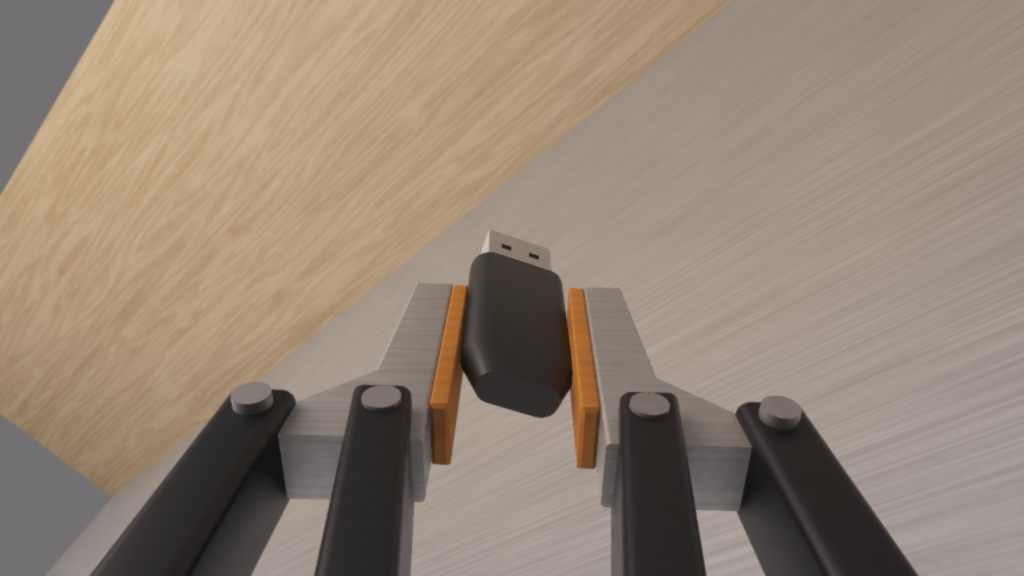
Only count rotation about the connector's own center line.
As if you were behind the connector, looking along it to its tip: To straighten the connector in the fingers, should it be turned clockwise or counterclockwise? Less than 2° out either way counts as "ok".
Counterclockwise
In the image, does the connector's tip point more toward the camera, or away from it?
Away
